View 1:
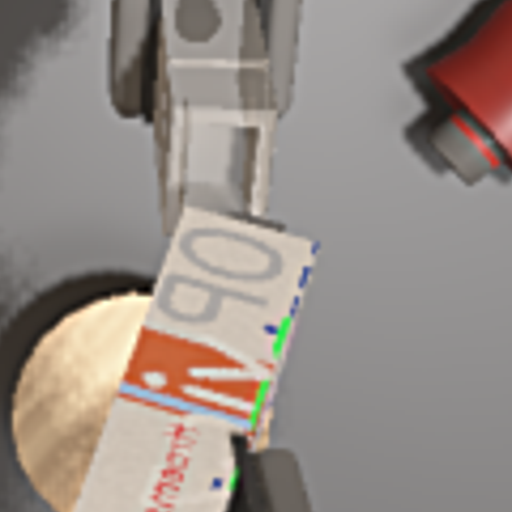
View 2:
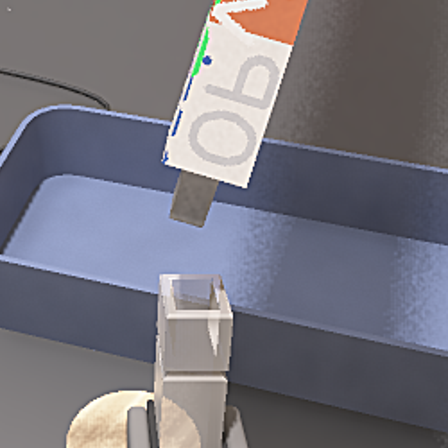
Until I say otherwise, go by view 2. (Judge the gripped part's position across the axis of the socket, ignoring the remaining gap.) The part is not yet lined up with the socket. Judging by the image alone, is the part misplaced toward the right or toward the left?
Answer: Toward the left
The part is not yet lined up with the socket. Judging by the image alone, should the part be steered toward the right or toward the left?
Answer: Toward the right
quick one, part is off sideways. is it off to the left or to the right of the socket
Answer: to the left
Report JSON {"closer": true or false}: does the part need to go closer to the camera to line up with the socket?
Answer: {"closer": true}
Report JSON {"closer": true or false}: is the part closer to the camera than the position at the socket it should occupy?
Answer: {"closer": false}
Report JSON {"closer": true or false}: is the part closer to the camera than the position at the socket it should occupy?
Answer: {"closer": false}
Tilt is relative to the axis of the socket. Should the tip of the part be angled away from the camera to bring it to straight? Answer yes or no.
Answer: yes
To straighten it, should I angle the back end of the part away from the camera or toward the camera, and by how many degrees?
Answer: Toward the camera, 3 degrees
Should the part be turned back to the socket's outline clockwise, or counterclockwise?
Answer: counterclockwise
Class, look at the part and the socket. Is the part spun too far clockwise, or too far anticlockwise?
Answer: clockwise
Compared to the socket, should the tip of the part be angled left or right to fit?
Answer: Right.
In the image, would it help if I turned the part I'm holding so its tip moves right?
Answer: Yes
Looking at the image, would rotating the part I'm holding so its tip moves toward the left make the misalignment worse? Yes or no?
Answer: Yes
